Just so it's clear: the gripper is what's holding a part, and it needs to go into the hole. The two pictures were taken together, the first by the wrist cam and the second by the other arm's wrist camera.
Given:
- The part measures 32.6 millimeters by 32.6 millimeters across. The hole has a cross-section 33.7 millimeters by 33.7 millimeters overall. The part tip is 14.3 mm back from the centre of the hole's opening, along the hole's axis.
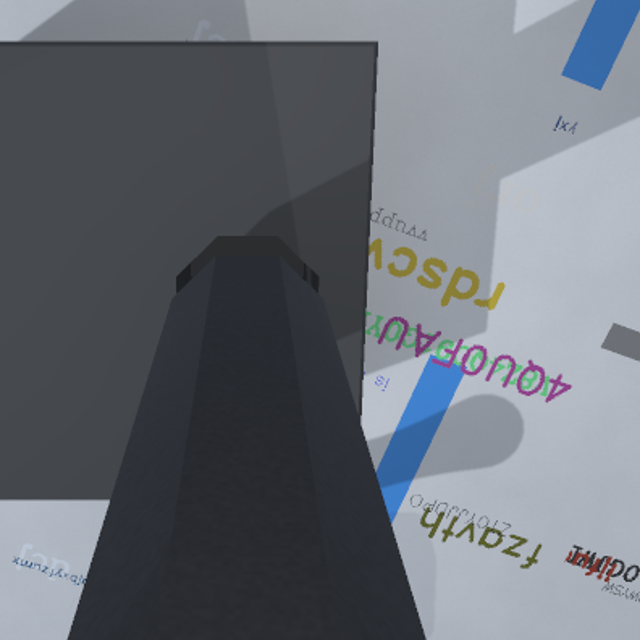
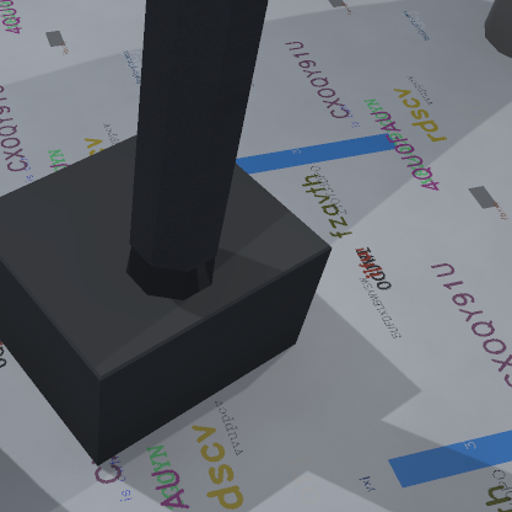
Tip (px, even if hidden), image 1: [247, 325]
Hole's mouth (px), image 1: [247, 304]
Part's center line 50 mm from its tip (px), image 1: [247, 441]
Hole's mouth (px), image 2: [170, 264]
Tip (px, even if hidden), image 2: [174, 239]
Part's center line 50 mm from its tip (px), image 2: [189, 131]
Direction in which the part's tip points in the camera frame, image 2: [-0.02, 0.56, 0.83]
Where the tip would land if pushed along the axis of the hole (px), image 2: [171, 264]
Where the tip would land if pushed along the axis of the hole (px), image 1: [247, 304]
